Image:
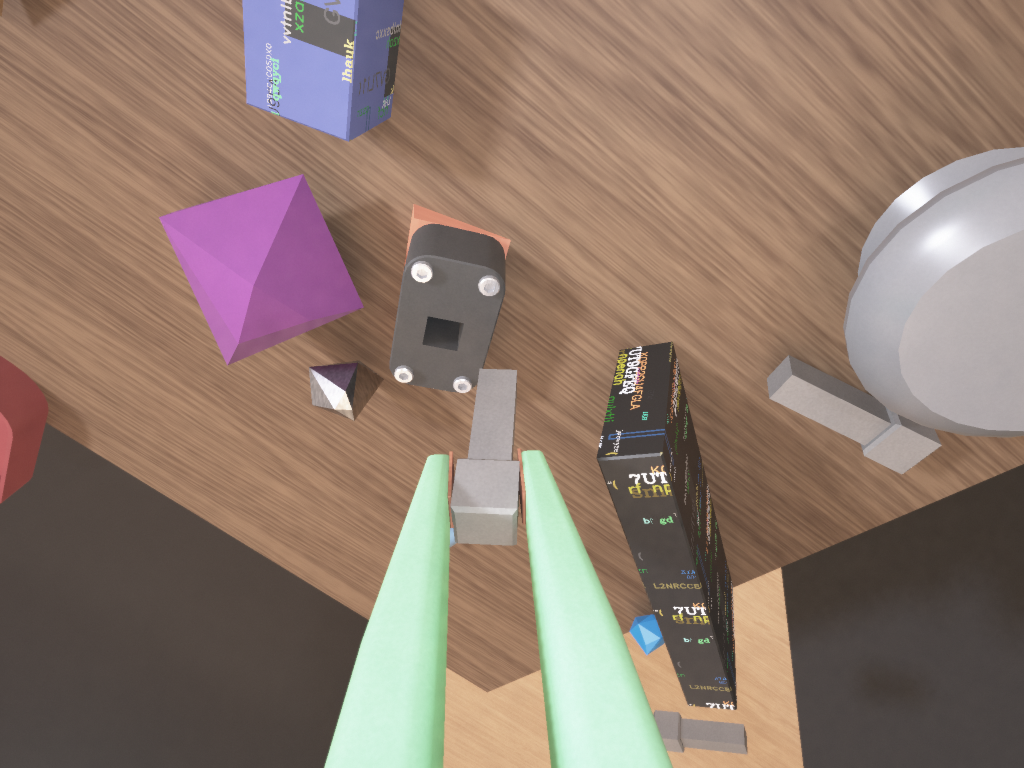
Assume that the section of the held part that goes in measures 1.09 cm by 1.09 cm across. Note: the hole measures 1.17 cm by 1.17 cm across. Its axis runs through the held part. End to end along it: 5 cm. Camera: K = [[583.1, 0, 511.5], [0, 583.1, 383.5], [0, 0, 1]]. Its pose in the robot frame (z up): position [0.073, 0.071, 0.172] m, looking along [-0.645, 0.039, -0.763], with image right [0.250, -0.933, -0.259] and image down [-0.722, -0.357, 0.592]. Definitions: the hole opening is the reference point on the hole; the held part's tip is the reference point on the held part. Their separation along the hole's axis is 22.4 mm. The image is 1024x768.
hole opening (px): (442, 334)
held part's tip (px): (498, 382)
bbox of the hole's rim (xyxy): [422, 316, 464, 351]
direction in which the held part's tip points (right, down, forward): [0.05, -0.69, 0.72]
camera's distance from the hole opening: 19.1 cm
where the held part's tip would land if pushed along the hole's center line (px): (498, 336)
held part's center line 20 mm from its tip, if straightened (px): (498, 432)
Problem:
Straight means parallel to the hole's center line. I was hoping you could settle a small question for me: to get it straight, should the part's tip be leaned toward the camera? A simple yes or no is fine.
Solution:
No
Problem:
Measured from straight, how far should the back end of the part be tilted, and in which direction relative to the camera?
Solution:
2°, toward the camera
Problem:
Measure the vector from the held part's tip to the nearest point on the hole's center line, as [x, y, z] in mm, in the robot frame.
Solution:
[-3.2, 17.1, 5.0]
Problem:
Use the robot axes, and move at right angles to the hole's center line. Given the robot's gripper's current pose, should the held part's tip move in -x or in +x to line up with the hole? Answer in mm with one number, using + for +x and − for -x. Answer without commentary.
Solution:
-3
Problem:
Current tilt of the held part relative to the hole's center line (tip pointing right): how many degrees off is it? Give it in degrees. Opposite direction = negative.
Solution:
4
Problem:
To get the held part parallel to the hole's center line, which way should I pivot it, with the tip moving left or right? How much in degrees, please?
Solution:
left, 4 degrees
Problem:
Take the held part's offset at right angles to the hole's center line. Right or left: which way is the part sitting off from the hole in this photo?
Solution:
right
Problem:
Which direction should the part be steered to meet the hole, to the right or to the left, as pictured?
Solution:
It should be steered to the left.
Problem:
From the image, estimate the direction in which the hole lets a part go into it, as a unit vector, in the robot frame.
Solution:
[0.00, 0.28, -0.96]
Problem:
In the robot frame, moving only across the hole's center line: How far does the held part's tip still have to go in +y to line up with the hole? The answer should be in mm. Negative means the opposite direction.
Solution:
17
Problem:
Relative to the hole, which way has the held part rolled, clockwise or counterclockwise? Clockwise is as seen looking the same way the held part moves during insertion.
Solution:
counterclockwise
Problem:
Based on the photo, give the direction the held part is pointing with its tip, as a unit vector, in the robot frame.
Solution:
[0.05, 0.23, -0.97]
